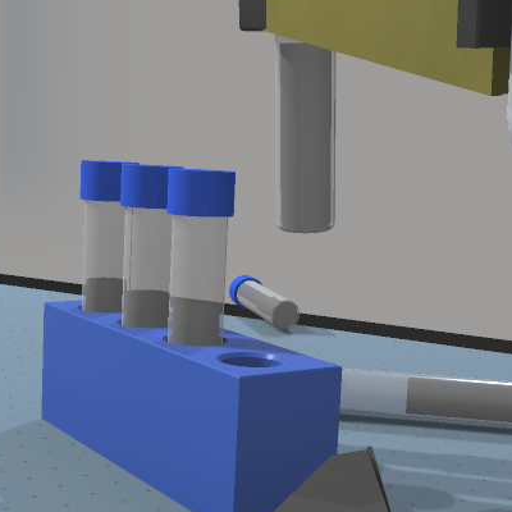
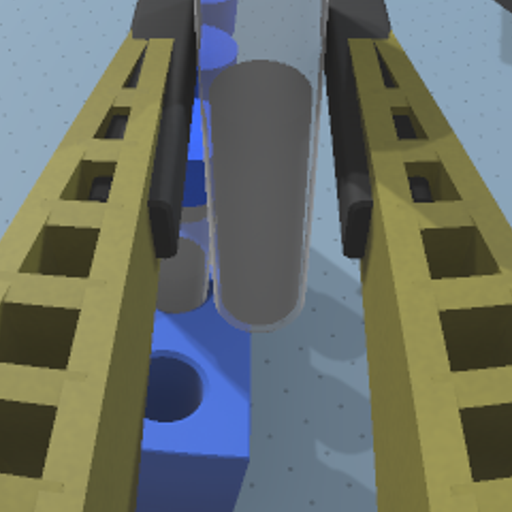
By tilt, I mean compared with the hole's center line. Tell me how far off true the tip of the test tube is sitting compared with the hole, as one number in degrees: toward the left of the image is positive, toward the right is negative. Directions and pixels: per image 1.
-3°
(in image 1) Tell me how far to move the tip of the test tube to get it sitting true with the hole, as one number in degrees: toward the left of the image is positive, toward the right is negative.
3°
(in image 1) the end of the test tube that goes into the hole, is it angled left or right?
right
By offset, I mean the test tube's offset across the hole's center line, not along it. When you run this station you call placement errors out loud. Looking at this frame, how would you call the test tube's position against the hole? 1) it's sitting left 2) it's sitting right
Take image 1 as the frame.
2
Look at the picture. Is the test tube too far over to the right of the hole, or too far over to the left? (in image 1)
right
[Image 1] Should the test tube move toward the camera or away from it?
toward
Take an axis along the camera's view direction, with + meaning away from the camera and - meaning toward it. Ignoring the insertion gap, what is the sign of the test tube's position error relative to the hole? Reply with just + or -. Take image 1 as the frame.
+
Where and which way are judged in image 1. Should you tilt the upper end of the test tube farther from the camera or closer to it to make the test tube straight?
farther
